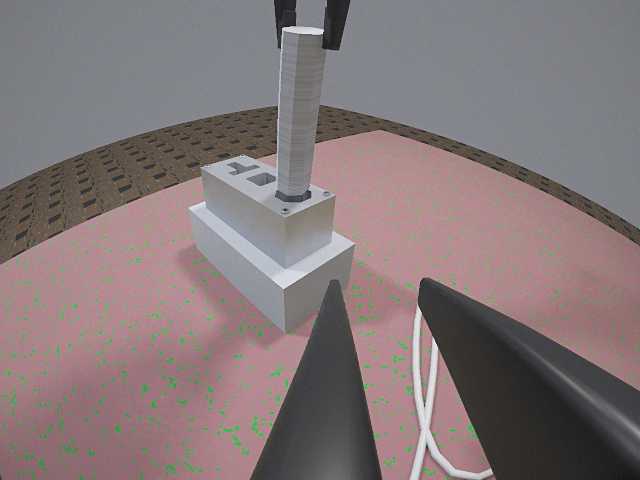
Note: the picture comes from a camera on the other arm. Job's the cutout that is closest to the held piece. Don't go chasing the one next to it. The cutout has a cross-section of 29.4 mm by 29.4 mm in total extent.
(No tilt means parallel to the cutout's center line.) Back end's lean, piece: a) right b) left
a

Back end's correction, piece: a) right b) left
b

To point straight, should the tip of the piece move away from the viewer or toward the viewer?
toward

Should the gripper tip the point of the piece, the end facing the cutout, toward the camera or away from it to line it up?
Toward the camera
